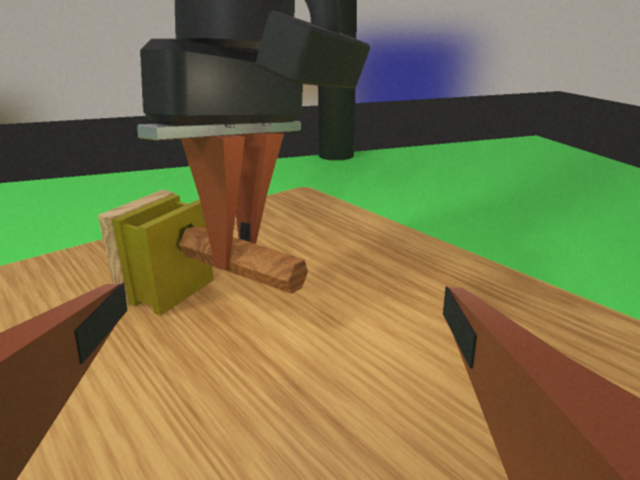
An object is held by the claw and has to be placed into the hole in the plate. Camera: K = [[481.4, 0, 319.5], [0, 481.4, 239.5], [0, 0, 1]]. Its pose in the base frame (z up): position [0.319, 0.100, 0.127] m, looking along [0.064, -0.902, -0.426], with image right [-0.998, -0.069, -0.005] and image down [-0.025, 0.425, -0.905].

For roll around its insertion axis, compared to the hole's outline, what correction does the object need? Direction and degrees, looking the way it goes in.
Counterclockwise 9.3°
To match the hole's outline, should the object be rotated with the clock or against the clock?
against
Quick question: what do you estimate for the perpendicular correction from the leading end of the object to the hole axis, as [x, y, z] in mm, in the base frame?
[0.2, 0.4, 0.9]
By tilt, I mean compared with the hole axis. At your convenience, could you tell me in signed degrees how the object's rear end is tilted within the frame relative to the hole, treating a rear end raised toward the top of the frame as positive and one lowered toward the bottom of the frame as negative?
-2.5°
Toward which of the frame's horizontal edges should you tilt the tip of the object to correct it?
Toward the bottom edge
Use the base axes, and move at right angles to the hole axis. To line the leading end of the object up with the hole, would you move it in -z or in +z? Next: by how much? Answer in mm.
+z, 1 mm
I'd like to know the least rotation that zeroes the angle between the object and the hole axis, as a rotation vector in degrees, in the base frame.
[1, 1, 2]
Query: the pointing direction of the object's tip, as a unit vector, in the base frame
[0.89, -0.46, 0.03]
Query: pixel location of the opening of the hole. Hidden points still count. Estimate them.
[187, 239]
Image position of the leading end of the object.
[190, 240]
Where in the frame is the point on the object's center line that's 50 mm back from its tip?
[253, 261]
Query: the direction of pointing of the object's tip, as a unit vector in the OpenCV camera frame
[-0.85, -0.24, 0.46]
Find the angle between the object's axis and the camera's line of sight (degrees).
48.1 degrees
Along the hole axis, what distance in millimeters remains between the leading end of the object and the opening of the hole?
2 mm
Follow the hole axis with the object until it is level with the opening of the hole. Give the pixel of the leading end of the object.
[188, 240]
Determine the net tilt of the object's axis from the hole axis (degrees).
2.8 degrees
